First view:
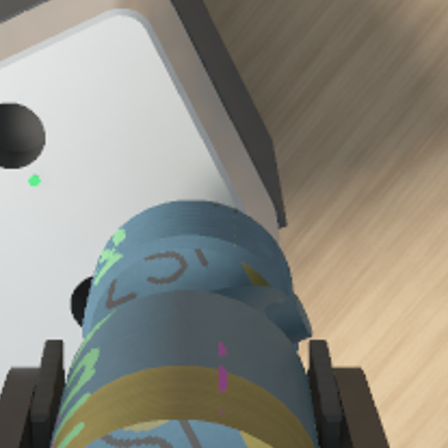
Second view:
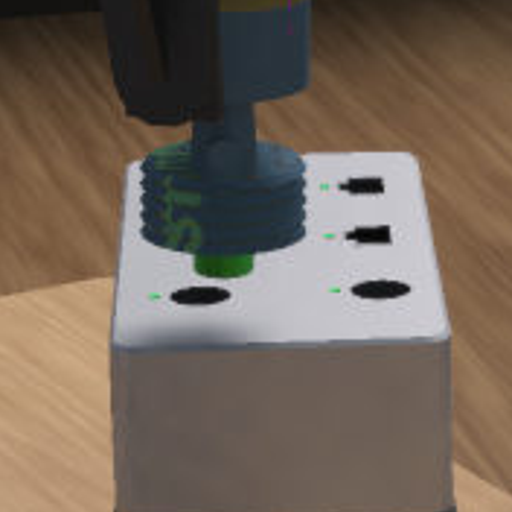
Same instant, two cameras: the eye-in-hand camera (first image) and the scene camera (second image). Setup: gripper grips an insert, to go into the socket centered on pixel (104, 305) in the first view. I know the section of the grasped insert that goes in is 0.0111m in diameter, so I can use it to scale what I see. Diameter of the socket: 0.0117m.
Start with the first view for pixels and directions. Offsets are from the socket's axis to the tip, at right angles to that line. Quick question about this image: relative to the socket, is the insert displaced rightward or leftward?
It's displaced rightward.
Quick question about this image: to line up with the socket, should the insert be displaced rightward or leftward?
It should be displaced leftward.
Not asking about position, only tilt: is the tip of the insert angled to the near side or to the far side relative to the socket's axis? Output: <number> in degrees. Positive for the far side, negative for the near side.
2
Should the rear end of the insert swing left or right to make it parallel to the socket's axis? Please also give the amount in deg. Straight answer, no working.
1° right
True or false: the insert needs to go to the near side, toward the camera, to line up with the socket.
False
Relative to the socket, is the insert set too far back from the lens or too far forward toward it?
Too far forward toward the lens, 14.1 mm.
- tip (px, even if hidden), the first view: [193, 270]
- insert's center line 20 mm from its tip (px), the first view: [190, 337]
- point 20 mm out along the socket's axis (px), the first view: [92, 374]
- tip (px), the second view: [223, 270]
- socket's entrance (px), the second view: [200, 295]
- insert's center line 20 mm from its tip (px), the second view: [223, 164]
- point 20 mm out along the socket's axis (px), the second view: [196, 194]
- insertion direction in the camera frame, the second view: [0.01, 0.96, 0.27]
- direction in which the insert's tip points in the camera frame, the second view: [-0.02, 0.96, 0.26]
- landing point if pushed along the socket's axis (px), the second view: [225, 328]
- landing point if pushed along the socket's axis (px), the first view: [194, 237]
